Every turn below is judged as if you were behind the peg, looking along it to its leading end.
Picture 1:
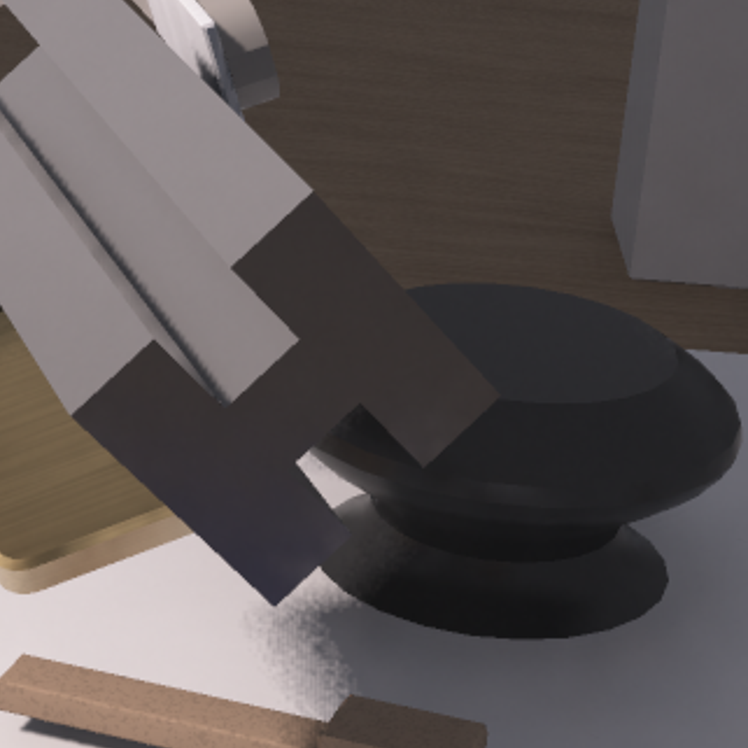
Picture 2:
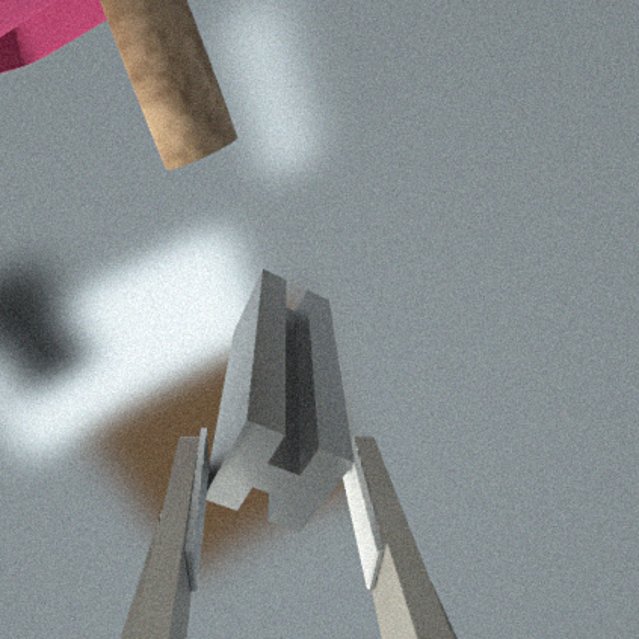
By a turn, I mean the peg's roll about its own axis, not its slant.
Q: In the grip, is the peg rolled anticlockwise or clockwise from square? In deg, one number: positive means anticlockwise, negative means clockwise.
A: -24
